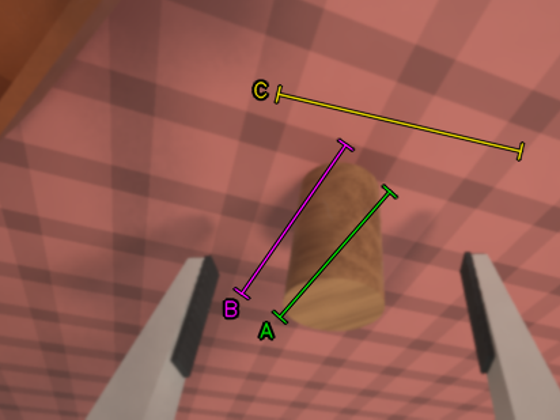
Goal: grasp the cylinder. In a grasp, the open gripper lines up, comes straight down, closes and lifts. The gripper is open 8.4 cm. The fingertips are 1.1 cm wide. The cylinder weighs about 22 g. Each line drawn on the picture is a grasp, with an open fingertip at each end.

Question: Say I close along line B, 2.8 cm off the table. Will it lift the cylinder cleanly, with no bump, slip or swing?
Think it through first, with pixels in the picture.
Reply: Open fingertips: (241, 293) and (345, 145)
Way in: clear.
The fingers overlap it by 2.1 cm from their tips.
They meet a corner or a slope.
That's too steep for friction to hold.
Answer: No.
